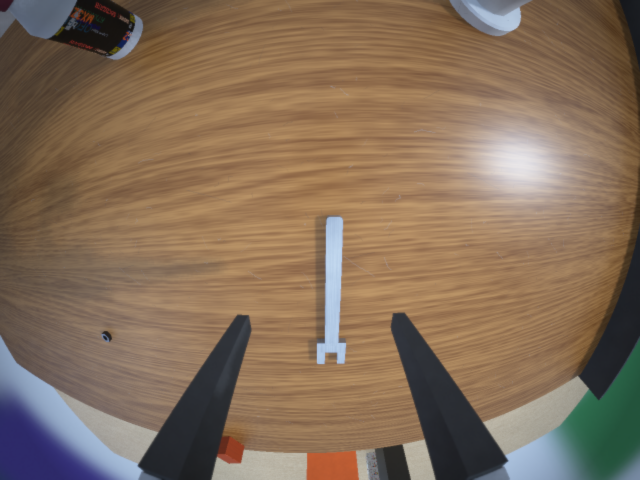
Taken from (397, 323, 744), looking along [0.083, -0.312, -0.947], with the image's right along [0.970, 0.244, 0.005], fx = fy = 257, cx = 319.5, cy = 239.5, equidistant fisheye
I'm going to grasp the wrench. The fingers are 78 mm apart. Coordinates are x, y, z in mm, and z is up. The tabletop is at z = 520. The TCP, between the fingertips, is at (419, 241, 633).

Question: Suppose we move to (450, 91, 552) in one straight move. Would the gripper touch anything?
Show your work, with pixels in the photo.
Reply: Path of the gripper's tip: (321, 323) to (314, 384)
Height above the table: 113 mm to 32 mm
Nothing is in the way.
Answer: No.

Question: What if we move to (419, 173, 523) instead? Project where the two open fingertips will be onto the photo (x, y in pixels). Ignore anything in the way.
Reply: (266, 308) and (341, 308)

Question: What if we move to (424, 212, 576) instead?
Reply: (268, 307) and (366, 306)
